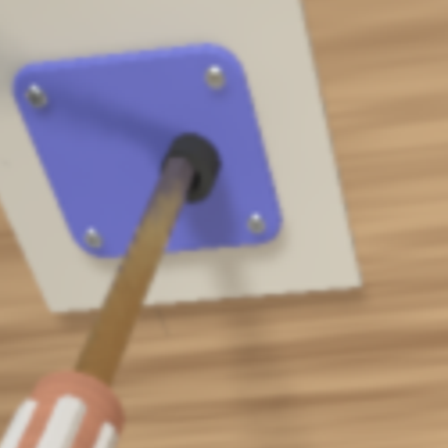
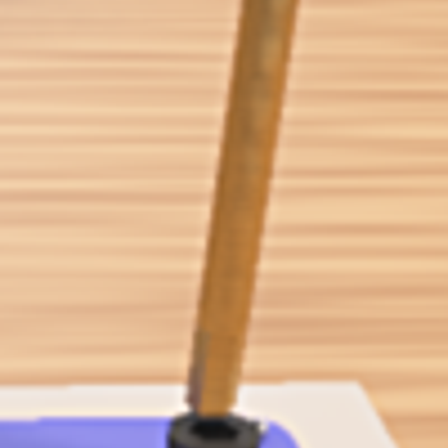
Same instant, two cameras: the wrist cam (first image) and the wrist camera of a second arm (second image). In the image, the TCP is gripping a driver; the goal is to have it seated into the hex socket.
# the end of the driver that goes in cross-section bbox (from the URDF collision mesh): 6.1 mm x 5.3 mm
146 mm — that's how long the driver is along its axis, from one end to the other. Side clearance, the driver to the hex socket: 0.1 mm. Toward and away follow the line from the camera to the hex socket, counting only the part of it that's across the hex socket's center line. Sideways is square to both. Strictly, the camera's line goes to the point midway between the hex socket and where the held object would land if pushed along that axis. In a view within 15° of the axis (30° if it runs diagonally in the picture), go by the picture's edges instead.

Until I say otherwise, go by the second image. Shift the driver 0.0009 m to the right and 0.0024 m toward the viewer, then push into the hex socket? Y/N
No. Tilt the driver's back end 2 deg to the left and 3 deg toward the viewer, pivoting on its tip. Turn it 7 deg anticlockwise, as seen from its back end. Then make that move, and slide it straight in.
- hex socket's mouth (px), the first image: [186, 178]
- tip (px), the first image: [180, 169]
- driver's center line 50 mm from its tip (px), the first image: [126, 296]
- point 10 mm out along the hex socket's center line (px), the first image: [175, 202]
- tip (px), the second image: [209, 407]
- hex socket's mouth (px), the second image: [214, 430]
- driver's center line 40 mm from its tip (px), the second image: [262, 52]
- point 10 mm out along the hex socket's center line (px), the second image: [223, 349]
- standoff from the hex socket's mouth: 0.0016 m
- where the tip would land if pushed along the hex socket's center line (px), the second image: [208, 420]
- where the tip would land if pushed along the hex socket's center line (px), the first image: [181, 165]

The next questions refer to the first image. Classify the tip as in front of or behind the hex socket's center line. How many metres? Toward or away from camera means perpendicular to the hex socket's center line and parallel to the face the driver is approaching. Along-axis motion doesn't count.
in front, 0.0019 m
